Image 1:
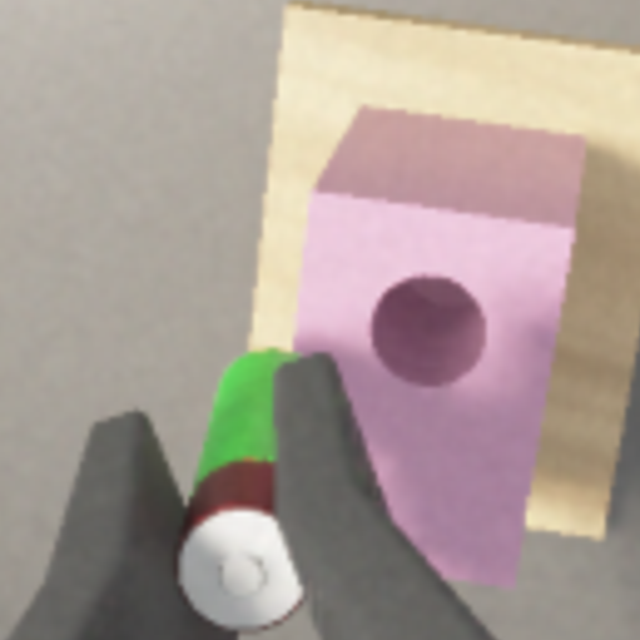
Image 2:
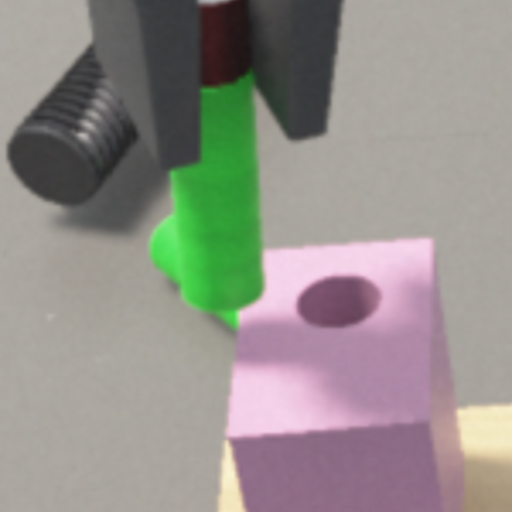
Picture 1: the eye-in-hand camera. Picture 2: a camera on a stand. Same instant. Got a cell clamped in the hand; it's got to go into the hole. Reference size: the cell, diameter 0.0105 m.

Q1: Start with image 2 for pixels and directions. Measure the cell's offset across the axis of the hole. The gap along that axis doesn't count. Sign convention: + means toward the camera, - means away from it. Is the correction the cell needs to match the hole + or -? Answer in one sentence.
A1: The correction is -.
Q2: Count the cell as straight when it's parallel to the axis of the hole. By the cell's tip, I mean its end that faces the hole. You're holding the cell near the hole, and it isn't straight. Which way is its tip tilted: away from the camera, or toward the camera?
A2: toward
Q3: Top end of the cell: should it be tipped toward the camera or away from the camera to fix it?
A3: toward
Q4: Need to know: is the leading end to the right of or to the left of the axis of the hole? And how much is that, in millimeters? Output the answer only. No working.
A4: 13.9 mm left
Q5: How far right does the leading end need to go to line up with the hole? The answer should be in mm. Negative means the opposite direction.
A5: 13.9
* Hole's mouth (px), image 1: [428, 331]
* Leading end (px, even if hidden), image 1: [273, 400]
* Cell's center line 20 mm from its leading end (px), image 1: [260, 469]
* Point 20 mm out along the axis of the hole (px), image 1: [406, 400]
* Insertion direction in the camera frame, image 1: [0.16, -0.41, 0.90]
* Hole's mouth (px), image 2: [338, 300]
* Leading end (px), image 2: [224, 291]
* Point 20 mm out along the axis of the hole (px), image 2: [316, 177]
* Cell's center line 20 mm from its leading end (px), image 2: [214, 157]
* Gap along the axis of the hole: 8.0 mm
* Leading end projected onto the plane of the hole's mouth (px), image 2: [234, 339]
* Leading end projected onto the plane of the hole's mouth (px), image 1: [286, 373]
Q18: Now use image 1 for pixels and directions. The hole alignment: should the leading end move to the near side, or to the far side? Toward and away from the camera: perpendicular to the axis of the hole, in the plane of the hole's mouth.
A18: Near side
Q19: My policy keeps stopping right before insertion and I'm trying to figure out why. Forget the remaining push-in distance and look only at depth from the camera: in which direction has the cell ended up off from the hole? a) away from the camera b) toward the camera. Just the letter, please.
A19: a
